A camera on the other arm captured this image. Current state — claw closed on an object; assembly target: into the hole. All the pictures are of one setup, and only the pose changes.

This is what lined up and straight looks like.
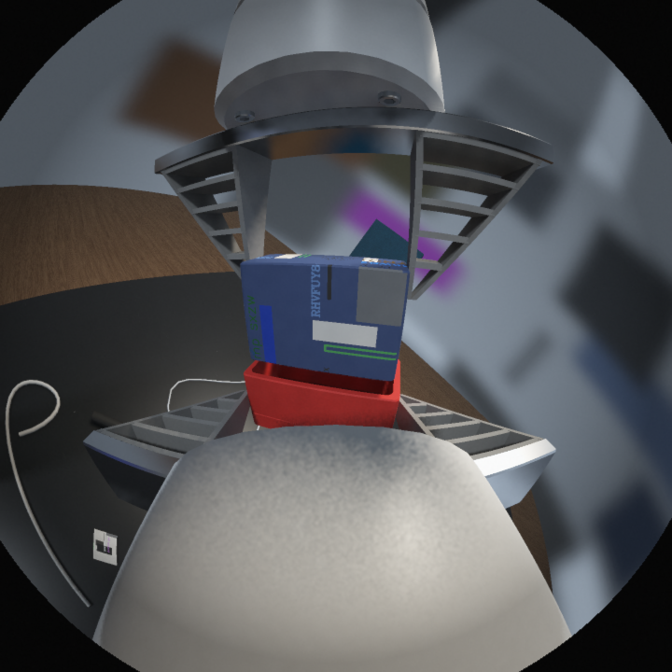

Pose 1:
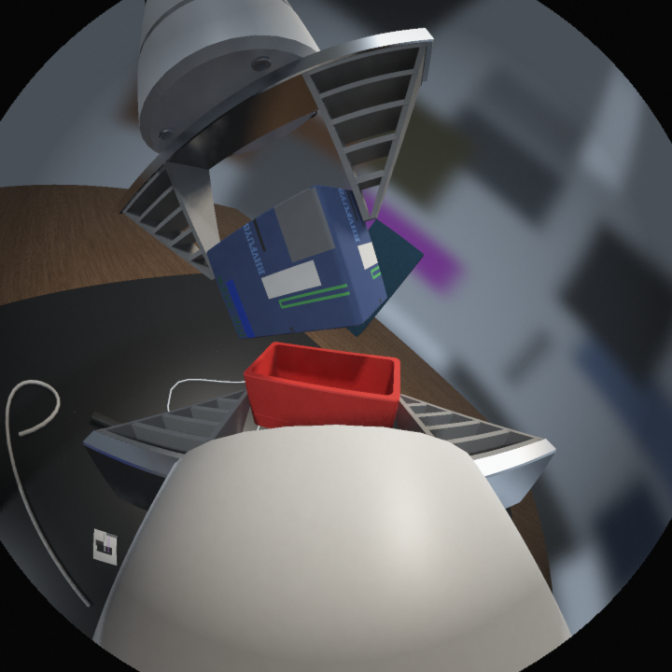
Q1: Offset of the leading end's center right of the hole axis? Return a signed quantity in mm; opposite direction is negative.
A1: -5.7
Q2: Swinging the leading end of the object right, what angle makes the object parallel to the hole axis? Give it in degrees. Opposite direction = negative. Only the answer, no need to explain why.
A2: -18
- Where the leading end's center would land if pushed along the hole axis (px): [307, 370]

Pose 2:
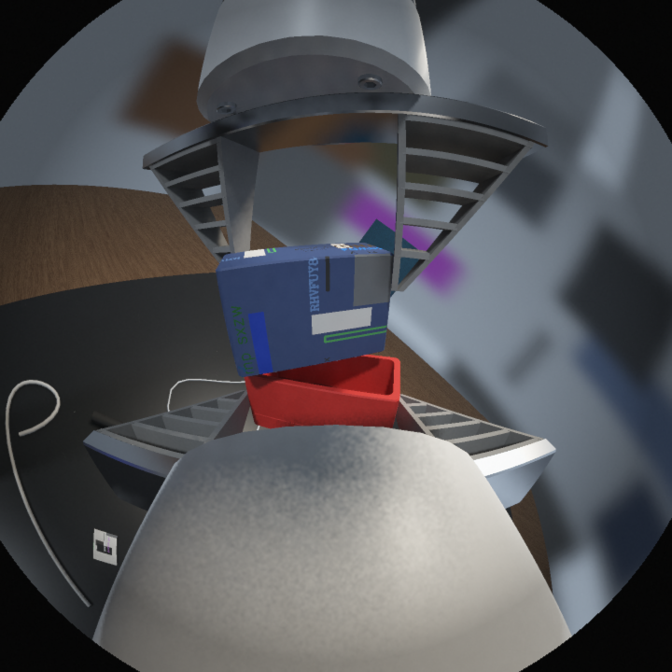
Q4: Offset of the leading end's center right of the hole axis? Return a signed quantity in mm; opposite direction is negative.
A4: -5.3
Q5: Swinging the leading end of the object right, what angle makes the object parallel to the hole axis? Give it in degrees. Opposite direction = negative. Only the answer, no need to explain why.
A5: -2
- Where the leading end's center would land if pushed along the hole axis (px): [309, 366]

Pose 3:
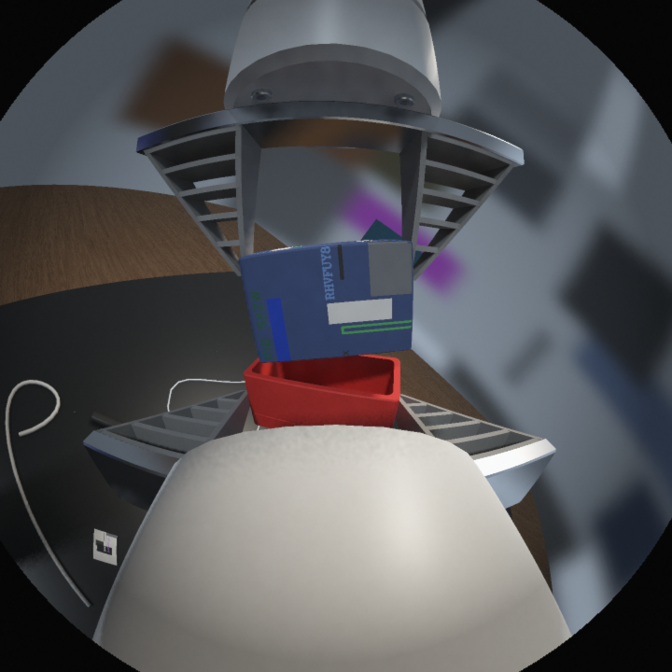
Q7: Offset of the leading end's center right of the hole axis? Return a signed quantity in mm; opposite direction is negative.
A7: 3.0
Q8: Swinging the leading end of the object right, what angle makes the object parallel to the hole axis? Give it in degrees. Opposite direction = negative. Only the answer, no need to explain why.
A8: -6
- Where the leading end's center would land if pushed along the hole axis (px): [333, 365]

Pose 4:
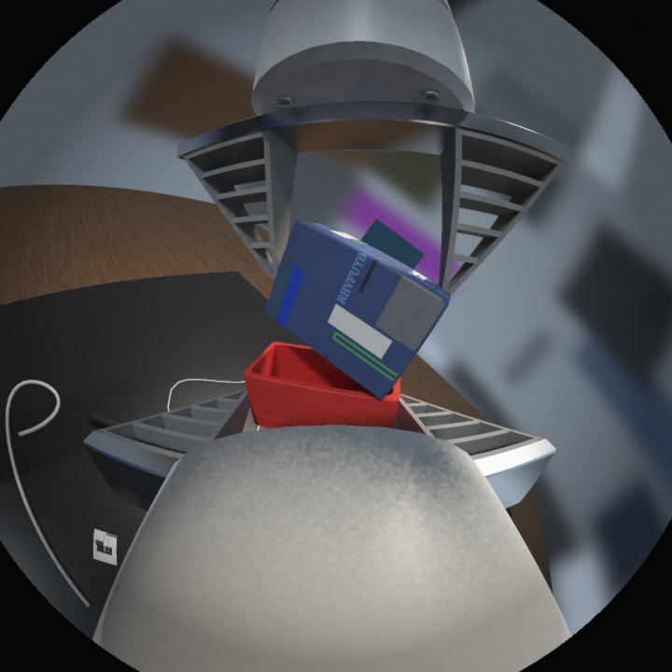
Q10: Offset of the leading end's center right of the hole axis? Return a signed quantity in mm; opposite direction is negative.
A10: 2.7
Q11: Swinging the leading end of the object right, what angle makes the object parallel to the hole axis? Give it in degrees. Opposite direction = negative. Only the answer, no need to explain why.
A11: 21
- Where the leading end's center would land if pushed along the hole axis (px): [333, 366]

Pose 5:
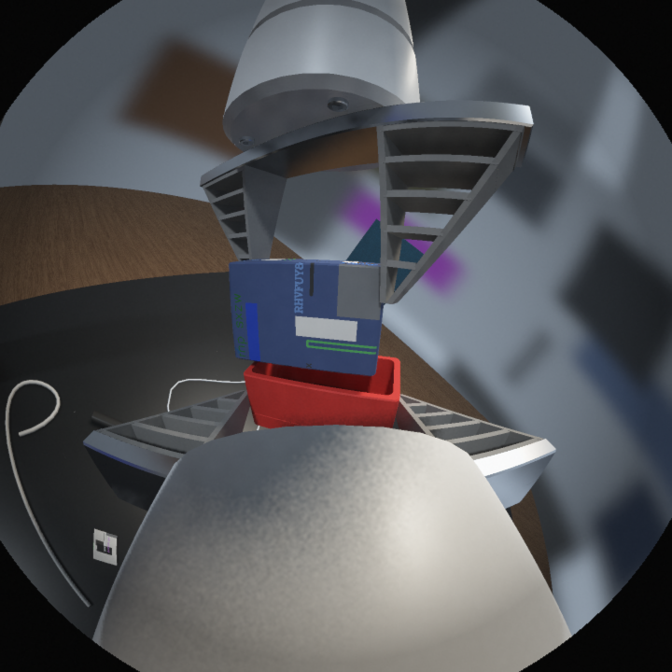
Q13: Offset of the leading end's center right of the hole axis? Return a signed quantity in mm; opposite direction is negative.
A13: -5.7
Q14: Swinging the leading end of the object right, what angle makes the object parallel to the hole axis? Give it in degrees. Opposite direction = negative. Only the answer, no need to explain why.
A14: 1
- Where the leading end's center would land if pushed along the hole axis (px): [308, 363]
